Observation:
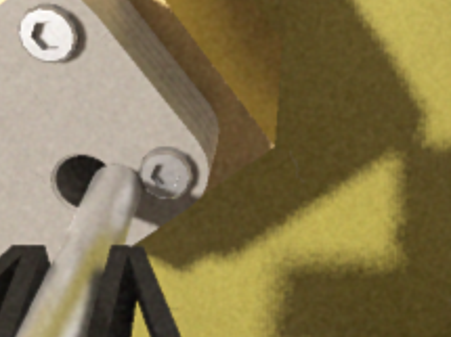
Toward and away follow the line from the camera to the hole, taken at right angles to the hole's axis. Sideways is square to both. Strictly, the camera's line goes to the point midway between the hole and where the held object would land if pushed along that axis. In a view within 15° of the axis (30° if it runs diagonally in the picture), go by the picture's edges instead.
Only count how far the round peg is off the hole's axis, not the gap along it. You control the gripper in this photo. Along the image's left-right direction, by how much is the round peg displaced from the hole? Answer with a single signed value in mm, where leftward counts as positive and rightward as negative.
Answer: -3.5 mm
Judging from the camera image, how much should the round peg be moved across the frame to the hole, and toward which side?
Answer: 3.5 mm toward the left
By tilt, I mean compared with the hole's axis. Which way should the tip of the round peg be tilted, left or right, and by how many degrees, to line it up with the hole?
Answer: Right, 2 degrees
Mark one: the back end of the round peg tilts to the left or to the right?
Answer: right
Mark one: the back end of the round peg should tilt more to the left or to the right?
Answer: left
